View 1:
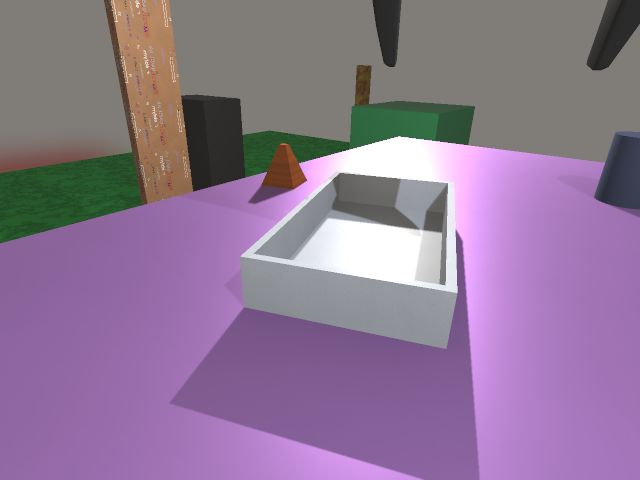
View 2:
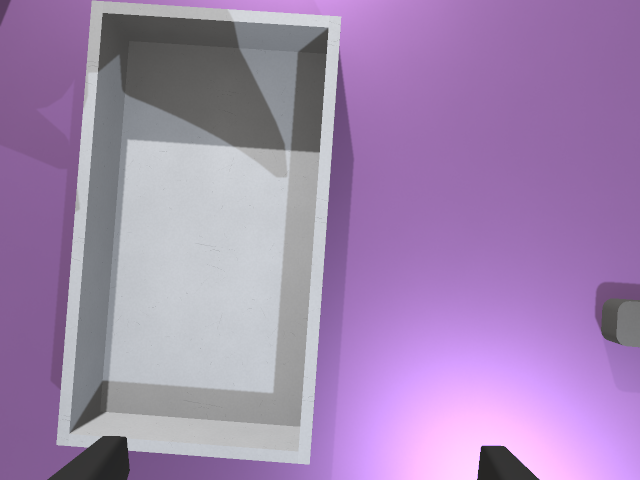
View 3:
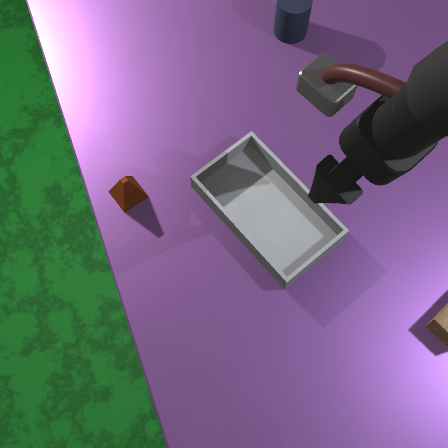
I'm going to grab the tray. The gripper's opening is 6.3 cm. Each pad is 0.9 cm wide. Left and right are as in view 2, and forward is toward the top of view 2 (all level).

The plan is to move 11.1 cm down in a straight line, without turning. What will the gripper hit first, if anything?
The tray
